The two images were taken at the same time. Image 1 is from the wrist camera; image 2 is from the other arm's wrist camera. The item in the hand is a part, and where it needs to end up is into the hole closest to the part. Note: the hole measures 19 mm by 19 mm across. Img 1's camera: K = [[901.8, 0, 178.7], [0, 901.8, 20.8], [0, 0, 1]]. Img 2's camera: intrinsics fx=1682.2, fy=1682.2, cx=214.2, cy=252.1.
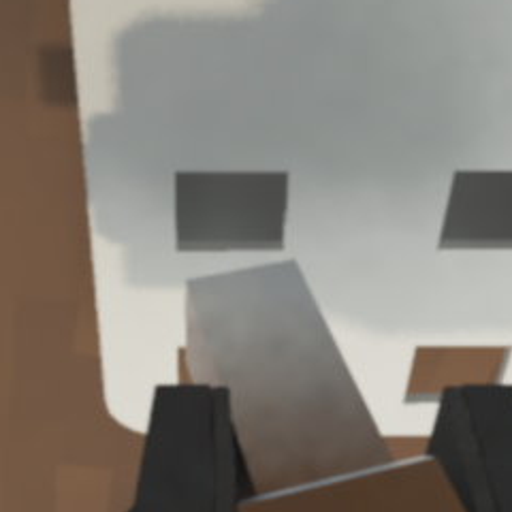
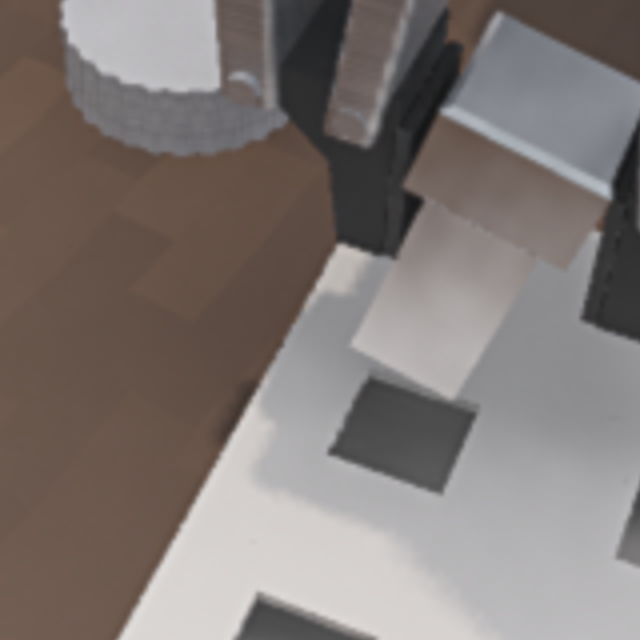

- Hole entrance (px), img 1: x=231, y=212
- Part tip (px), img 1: x=238, y=308
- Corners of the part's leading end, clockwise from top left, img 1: x=184, y=278, x=294, y=257, x=288, y=335, x=184, y=357
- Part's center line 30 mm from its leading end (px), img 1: x=311, y=494
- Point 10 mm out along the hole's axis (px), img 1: x=234, y=258
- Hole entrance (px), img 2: x=404, y=429
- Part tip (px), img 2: x=419, y=336
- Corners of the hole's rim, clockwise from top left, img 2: x=369, y=367, x=481, y=405, x=441, y=496, x=325, y=454
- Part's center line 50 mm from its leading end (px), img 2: x=552, y=101
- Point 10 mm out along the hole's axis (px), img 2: x=409, y=389
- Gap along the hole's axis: 20.9 mm
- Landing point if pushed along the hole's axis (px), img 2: x=408, y=422
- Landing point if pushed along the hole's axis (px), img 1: x=231, y=206
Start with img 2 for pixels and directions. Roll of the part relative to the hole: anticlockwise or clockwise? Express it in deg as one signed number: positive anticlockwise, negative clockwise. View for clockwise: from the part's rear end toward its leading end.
-0.4
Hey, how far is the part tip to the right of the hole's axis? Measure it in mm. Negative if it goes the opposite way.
0.4
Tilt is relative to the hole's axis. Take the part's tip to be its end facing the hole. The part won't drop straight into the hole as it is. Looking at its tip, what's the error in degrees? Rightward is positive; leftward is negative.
-14.5°
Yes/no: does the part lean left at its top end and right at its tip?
no
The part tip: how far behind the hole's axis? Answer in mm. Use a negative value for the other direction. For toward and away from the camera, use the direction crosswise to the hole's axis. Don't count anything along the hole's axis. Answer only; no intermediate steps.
1.5
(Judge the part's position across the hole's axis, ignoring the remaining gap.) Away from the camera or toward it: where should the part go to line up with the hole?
Toward it
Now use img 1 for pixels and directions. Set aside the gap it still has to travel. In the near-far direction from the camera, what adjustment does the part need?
Move it farther from the camera.
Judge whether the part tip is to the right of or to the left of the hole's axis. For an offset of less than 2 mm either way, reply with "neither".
neither
